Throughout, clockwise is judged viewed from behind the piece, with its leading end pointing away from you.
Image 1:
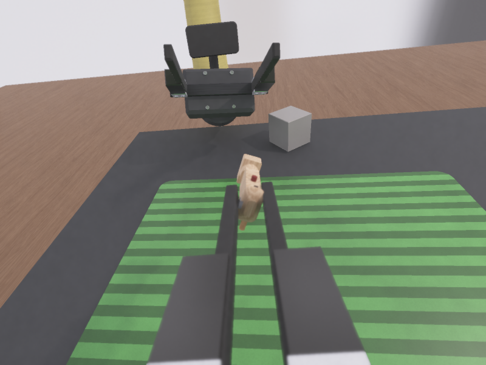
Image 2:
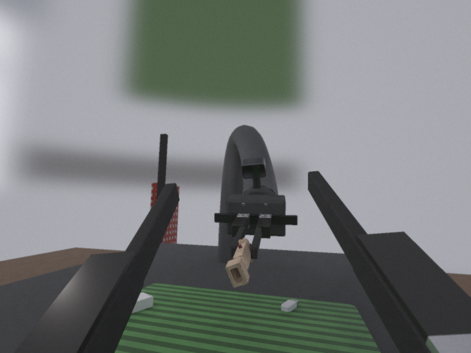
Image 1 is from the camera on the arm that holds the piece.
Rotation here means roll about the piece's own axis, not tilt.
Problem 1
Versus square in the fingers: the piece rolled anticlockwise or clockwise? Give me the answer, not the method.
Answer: clockwise

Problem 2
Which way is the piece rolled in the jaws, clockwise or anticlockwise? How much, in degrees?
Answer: clockwise, 22 degrees

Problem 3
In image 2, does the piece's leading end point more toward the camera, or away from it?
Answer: toward
